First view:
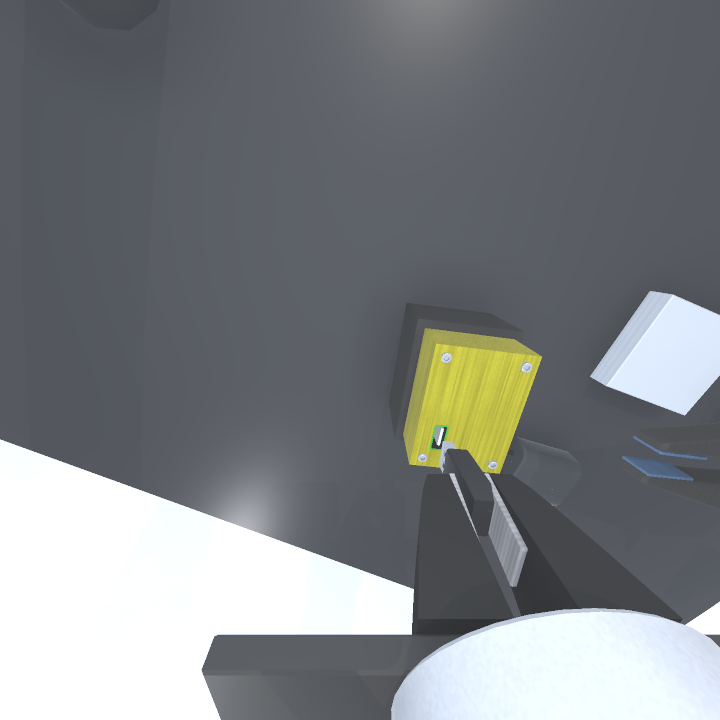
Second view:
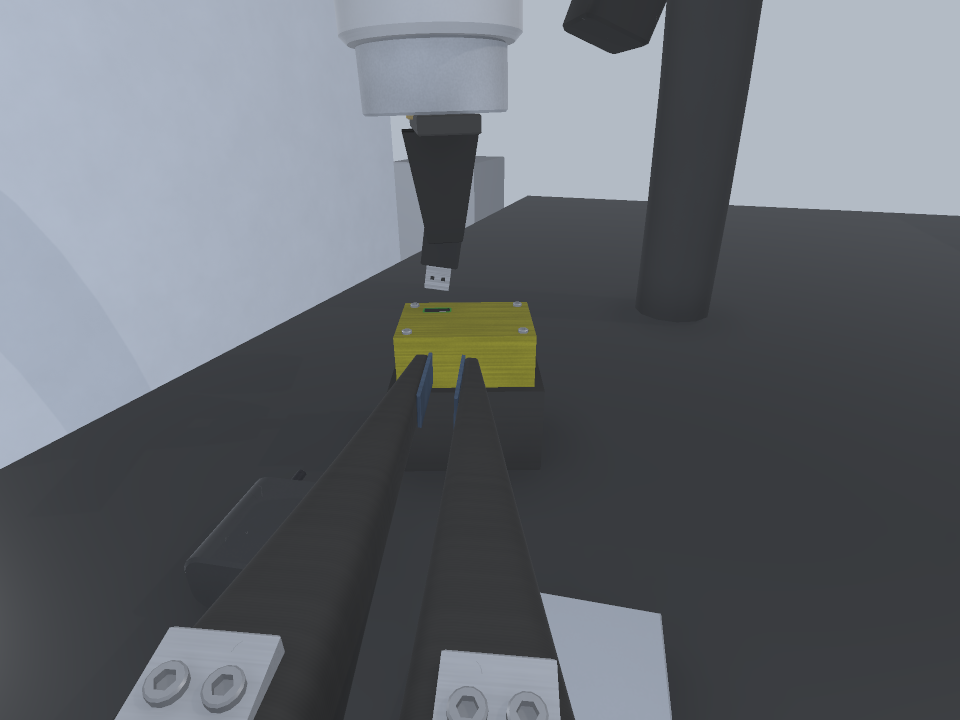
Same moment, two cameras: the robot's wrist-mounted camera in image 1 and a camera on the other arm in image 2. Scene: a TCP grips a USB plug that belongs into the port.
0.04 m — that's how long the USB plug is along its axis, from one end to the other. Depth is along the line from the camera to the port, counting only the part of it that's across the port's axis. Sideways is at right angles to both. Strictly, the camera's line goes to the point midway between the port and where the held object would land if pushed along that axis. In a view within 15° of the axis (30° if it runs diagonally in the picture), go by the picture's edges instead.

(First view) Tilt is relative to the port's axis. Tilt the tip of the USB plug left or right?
Right
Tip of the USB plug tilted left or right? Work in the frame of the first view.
Left
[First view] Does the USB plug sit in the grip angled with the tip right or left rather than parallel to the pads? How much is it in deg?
Left, 1 degree
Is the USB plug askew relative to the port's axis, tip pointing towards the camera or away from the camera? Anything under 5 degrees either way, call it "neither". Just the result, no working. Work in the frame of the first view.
Away
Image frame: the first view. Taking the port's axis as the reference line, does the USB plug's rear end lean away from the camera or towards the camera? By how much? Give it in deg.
Towards, 8 degrees
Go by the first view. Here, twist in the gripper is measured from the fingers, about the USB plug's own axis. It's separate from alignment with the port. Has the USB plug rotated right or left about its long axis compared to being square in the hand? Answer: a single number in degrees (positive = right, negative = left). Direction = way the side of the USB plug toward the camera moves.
5
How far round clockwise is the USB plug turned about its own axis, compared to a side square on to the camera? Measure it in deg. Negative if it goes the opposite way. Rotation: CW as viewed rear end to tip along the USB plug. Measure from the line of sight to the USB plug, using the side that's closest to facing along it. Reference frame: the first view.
34
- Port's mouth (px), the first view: [439, 437]
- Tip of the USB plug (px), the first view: [445, 453]
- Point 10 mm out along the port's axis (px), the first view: [444, 451]
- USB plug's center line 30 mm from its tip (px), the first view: [470, 498]
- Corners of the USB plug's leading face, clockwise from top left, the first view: [442, 440], [452, 441], [448, 465], [438, 465]
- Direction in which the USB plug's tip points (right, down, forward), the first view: [-0.02, -0.21, 0.98]
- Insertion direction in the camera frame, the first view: [0.00, -0.36, 0.93]
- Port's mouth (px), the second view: [437, 310]
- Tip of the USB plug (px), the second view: [436, 288]
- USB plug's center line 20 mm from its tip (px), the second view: [441, 248]
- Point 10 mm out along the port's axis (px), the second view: [436, 291]
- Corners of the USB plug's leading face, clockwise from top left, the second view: [424, 285], [448, 288], [448, 291], [424, 288]
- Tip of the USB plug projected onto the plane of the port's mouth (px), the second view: [437, 310]
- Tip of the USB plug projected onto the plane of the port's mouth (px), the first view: [439, 437]
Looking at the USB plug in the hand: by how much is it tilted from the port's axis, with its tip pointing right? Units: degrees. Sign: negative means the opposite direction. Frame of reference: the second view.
-9
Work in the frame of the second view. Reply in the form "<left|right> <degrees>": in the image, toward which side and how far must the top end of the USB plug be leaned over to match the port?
left 9
